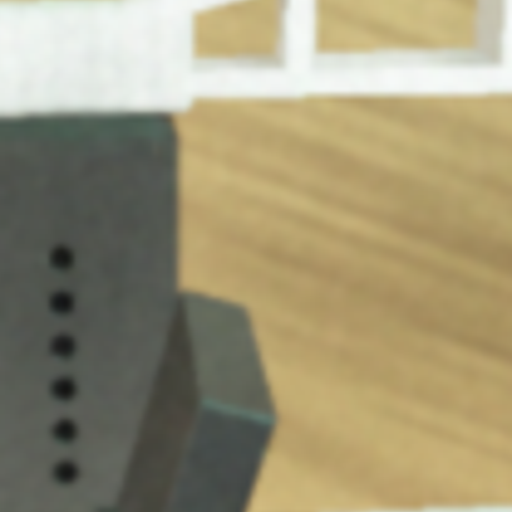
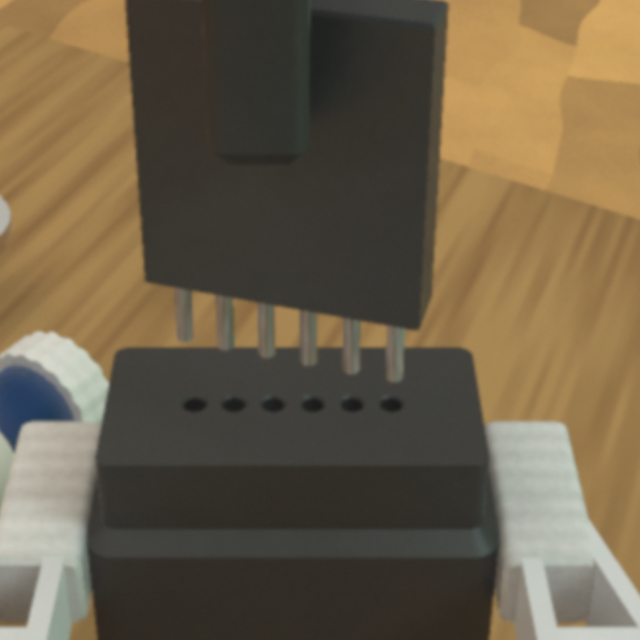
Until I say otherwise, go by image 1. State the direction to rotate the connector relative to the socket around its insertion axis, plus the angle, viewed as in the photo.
counterclockwise, 16.6°
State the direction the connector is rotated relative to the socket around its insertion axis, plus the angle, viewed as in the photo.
clockwise, 16.6°
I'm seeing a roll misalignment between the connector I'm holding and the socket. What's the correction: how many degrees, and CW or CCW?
16.6° CCW
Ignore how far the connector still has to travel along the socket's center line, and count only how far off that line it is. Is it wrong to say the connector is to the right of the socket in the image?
No
